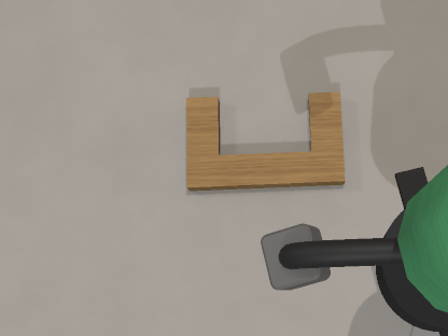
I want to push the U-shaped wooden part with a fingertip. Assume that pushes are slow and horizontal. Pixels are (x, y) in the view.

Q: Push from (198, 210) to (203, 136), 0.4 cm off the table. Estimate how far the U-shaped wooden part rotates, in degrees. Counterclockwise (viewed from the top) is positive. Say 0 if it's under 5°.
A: -29
